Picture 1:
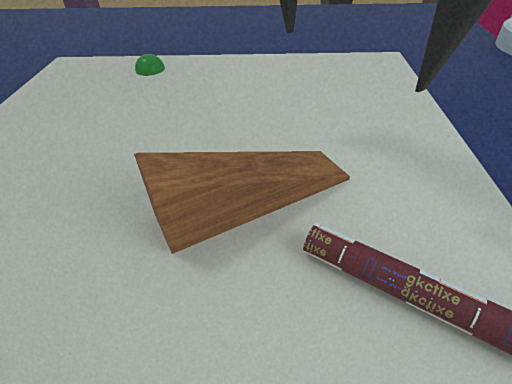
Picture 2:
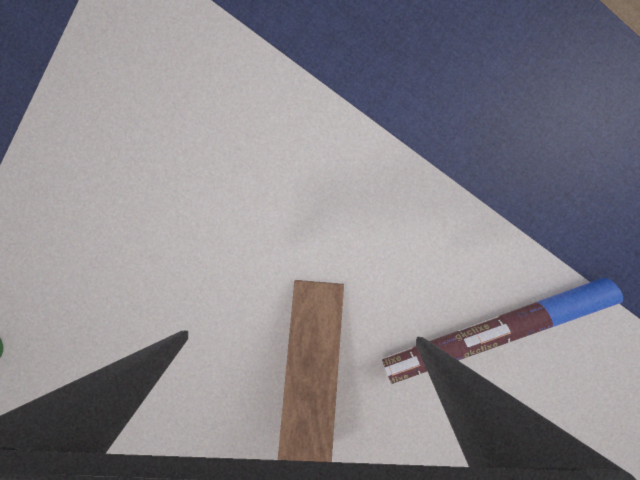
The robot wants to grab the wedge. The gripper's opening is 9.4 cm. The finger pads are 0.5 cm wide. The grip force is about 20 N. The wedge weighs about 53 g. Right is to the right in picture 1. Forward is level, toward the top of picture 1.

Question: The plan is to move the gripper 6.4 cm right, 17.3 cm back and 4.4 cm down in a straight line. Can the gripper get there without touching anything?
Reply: Yes
